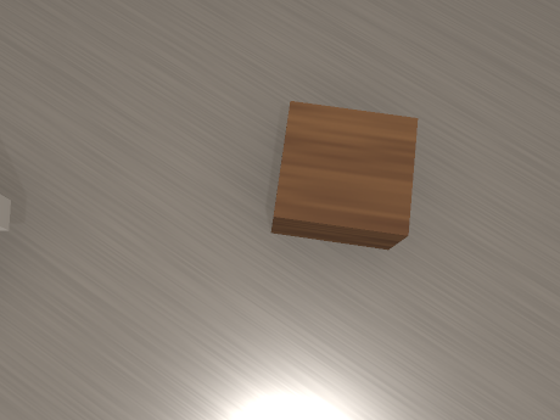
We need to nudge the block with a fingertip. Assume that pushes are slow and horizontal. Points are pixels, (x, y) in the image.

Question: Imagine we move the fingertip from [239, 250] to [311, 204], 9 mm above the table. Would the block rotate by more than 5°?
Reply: No
